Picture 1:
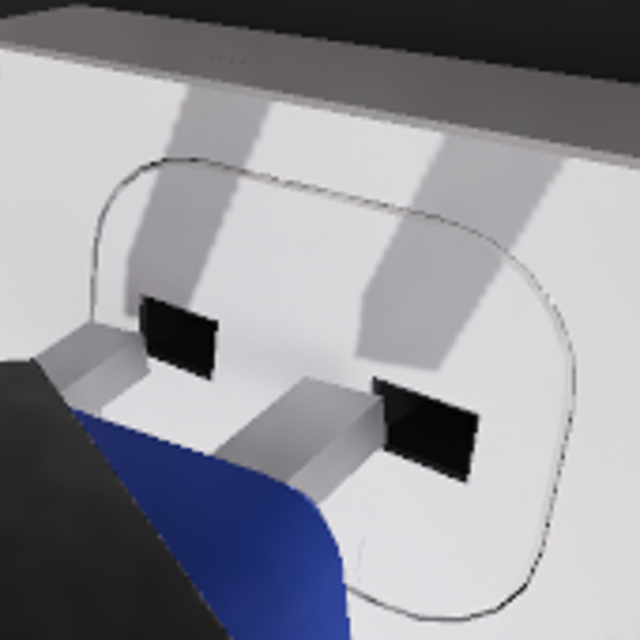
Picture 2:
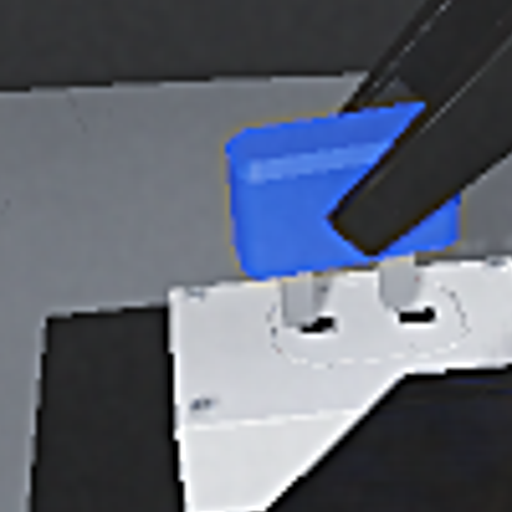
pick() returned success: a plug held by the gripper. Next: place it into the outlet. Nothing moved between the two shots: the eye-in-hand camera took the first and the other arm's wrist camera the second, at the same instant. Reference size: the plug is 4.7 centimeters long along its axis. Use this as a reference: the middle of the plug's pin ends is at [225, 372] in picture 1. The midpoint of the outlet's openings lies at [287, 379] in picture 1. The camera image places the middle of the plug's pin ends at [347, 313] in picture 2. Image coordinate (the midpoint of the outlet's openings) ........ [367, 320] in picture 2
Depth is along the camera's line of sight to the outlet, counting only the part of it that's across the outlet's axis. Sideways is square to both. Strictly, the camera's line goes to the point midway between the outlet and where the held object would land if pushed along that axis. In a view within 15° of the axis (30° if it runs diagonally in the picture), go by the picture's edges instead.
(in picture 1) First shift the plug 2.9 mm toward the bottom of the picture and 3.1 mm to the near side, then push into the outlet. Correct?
Not yet. Tilt the plug's tail end 7° toward the top of the picture and 7° to the near side, pivoting on its leading end. Turn it 7° clockwise, as seen from its tail end. Then make that move, and guide it straight in.
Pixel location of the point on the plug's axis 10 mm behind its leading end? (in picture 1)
[150, 429]
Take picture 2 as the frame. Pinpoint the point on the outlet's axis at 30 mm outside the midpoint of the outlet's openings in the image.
[363, 195]
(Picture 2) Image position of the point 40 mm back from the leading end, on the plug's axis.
[344, 159]
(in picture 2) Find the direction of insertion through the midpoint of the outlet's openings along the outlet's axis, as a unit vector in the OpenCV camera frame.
[0.02, 0.83, 0.55]
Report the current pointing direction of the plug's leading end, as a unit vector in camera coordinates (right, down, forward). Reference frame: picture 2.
[-0.01, 0.72, 0.69]
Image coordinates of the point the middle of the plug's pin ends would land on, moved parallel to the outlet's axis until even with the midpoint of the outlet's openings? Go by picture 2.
[348, 322]
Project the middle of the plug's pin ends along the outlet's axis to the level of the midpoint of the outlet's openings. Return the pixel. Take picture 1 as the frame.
[242, 363]
